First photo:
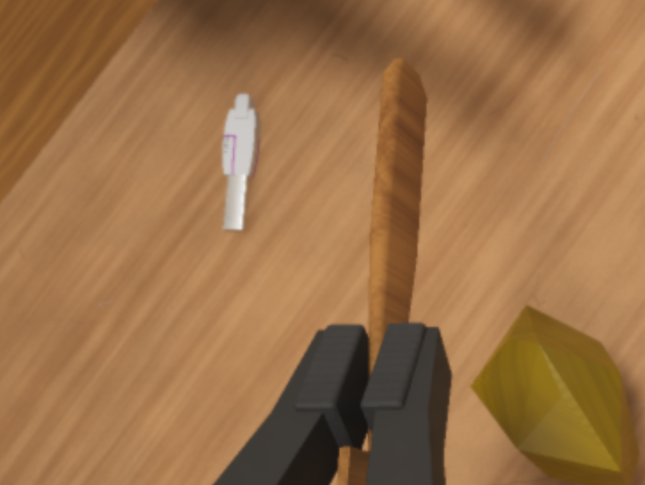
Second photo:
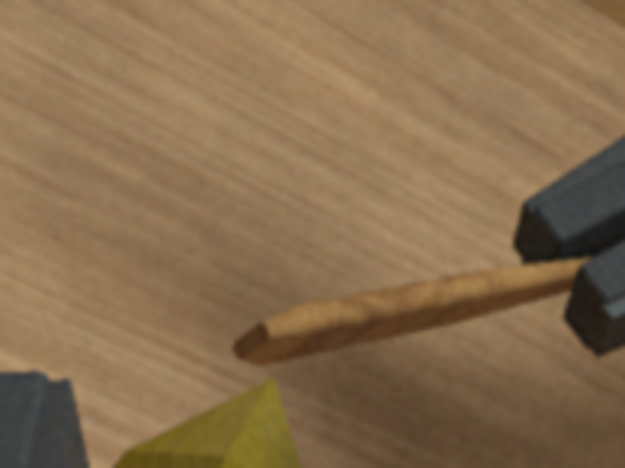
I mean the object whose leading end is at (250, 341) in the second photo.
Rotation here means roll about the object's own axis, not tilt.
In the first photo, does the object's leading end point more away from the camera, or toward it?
Away
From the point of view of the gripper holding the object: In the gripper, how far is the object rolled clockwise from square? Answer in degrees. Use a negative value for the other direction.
-16
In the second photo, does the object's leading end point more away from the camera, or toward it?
Toward
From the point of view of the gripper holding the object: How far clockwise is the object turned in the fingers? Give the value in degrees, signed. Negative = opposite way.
-16
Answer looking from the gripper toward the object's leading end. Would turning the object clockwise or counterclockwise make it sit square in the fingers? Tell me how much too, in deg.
Clockwise, 16°
